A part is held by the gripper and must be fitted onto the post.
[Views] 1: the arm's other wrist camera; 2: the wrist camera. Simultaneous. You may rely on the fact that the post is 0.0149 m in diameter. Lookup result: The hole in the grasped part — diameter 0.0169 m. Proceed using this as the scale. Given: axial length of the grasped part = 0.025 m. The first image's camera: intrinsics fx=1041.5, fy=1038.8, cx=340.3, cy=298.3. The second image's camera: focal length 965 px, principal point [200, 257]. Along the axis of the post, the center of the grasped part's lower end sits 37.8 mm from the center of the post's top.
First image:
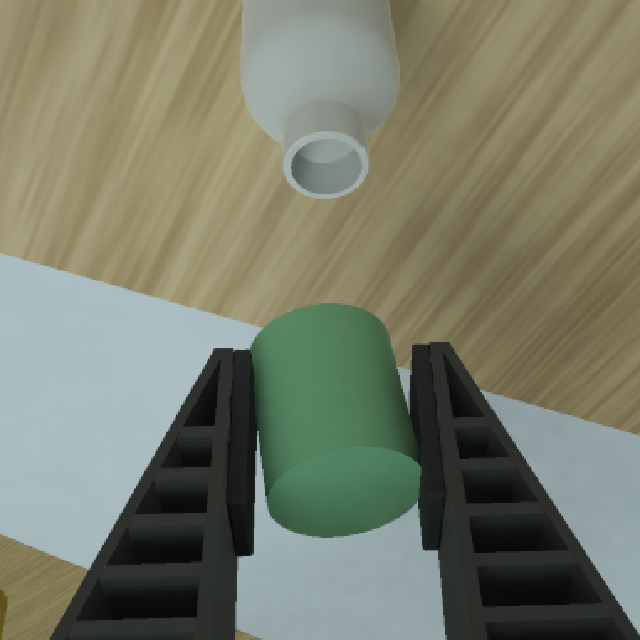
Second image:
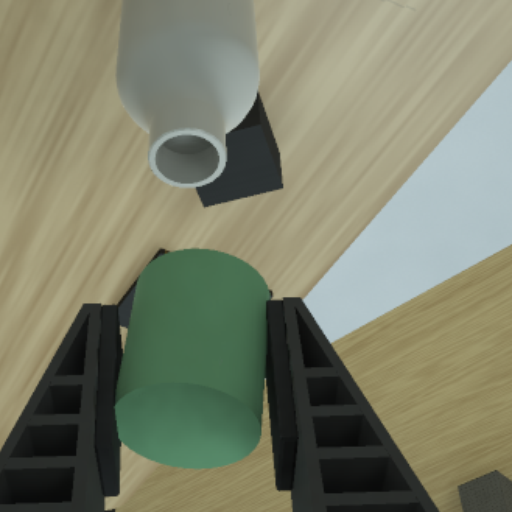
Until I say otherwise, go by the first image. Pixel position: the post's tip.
[326, 167]
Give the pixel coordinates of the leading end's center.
[319, 351]
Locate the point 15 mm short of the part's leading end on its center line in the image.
[334, 431]
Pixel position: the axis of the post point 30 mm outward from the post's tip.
[334, 293]
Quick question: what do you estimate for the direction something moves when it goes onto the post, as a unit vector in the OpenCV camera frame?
[-0.05, -0.72, 0.69]
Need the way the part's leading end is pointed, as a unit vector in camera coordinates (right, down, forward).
[-0.16, -0.72, 0.68]
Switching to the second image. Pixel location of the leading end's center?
[203, 294]
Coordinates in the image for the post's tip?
[187, 159]
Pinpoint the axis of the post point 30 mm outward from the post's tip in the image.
[186, 276]
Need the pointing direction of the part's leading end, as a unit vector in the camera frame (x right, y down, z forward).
[0.10, -0.72, 0.69]
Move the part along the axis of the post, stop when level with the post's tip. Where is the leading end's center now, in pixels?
[201, 142]
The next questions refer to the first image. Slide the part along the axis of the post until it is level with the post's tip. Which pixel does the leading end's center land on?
[311, 187]
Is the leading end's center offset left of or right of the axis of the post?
Left
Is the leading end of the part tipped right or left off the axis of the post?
Left
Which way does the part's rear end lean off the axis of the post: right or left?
Right
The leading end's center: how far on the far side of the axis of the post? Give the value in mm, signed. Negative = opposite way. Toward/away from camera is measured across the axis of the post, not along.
4.2
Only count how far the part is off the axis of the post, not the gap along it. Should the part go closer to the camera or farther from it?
Closer
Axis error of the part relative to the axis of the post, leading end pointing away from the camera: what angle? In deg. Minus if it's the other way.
0
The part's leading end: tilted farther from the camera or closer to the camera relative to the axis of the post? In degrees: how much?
0 degrees
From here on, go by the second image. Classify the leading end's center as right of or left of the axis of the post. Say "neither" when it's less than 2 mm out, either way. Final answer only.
Right
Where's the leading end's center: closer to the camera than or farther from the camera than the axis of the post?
Closer
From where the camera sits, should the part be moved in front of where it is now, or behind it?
behind
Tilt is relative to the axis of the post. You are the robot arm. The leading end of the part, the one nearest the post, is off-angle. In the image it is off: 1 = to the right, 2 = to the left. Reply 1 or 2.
1
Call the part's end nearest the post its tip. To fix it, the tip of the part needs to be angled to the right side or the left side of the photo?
It needs to be angled to the left side.
